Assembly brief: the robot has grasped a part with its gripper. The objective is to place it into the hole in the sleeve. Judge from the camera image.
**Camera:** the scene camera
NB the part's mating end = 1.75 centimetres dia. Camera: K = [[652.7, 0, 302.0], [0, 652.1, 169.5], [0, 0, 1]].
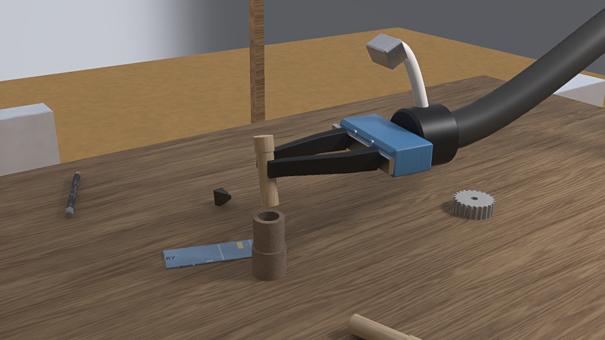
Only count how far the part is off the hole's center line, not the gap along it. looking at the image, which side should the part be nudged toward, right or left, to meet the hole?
left

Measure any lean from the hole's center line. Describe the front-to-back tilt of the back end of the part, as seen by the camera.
Leaning away from the camera

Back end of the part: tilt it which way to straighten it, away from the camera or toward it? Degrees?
Toward the camera, 15°

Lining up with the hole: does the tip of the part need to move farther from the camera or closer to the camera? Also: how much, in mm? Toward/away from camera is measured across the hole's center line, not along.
Can't tell exactly from this view: somewhere between 7.0 mm closer and 3.0 mm farther. A closer look or another angle would help.

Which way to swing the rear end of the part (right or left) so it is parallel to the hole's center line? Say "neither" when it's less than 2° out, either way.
Right

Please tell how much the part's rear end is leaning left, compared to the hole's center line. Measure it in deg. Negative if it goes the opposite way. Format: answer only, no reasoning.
+6

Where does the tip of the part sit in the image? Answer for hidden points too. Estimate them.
(270, 205)

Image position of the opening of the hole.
(268, 216)

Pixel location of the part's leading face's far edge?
(270, 203)

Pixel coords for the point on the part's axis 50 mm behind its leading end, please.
(265, 156)

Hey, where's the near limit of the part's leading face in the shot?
(270, 206)

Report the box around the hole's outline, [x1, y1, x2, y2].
[258, 211, 279, 221]

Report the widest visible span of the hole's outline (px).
21 px

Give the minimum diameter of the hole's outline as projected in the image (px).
10 px

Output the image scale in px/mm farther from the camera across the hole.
0.4

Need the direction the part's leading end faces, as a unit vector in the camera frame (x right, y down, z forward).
[0.10, 0.98, 0.14]

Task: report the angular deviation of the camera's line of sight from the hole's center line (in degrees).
63°

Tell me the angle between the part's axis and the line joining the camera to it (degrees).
79°

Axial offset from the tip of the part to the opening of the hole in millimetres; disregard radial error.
12.0 mm

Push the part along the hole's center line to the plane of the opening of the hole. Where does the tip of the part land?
(270, 215)
